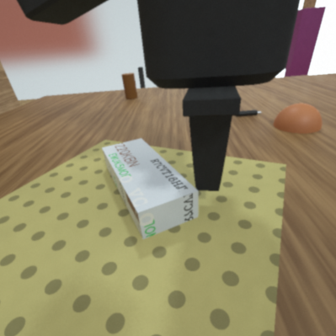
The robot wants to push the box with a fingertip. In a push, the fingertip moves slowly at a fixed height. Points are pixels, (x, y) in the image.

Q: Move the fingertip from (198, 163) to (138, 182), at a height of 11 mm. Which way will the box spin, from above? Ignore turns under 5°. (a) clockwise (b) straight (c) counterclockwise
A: a
